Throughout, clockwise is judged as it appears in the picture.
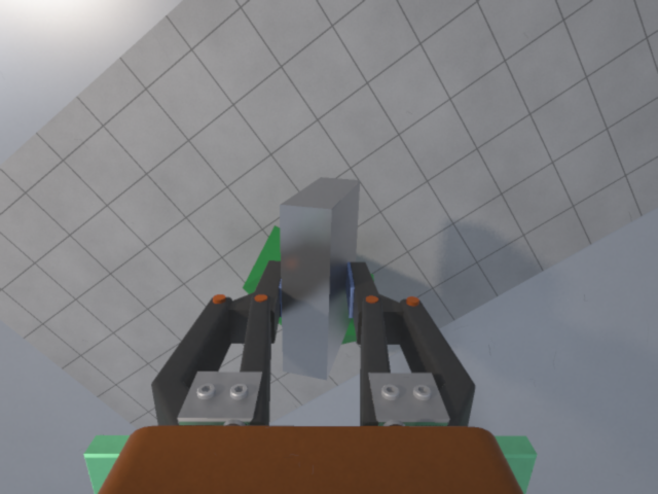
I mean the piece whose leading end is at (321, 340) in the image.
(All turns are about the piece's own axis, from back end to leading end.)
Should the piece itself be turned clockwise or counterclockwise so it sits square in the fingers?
counterclockwise
